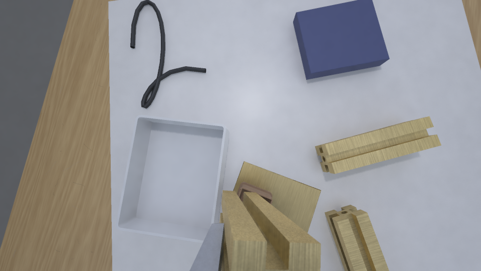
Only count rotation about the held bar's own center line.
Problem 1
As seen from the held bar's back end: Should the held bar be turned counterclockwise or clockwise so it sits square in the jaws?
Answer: counterclockwise
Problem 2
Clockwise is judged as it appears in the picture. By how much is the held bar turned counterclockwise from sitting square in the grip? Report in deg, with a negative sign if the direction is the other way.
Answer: -5
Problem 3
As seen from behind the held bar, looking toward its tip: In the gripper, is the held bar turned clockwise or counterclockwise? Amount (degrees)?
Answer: clockwise, 5°
